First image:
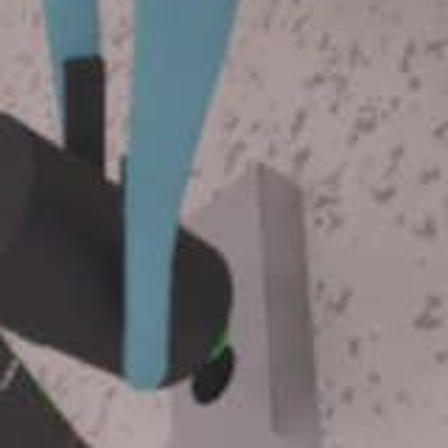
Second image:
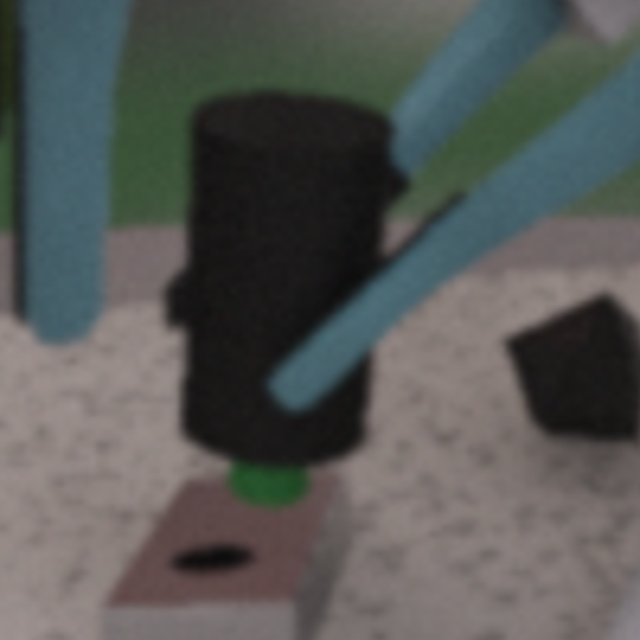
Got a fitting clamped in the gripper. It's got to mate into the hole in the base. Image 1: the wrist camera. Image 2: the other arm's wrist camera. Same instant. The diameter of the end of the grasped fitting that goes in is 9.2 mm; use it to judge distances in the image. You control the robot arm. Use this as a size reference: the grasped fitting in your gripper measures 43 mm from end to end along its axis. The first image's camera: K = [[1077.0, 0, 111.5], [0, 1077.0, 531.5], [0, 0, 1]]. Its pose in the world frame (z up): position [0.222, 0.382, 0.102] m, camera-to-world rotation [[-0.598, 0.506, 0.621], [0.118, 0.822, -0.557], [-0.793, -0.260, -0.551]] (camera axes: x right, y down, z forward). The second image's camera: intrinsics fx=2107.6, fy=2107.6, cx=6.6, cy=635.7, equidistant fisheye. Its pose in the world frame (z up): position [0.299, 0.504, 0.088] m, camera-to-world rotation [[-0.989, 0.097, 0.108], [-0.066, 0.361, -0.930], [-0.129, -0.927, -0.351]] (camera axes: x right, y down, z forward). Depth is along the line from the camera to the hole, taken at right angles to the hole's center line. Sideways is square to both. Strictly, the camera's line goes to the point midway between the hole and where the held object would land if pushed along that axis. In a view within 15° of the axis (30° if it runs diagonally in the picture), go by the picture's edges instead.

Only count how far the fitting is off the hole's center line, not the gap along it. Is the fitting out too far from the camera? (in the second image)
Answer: No

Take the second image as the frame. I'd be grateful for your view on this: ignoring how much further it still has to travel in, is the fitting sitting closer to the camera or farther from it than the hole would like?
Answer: closer

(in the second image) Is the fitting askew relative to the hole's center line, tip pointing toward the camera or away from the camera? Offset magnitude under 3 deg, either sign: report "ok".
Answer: Away

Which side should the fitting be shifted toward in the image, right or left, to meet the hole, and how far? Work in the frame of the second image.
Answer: Left, 7.1 mm

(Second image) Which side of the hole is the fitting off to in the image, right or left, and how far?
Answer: Right, 7.1 mm
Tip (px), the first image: (204, 332)
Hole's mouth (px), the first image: (212, 373)
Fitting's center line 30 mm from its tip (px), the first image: (50, 250)
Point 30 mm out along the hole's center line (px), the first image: (44, 296)
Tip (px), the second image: (268, 489)
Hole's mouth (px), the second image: (212, 559)
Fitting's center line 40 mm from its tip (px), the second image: (291, 147)
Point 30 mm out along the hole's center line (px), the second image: (185, 303)
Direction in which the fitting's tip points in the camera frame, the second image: [-0.01, 0.86, 0.51]
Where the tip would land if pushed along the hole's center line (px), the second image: (274, 558)
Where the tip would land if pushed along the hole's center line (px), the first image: (247, 353)

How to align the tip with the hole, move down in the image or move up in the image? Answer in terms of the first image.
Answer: Down
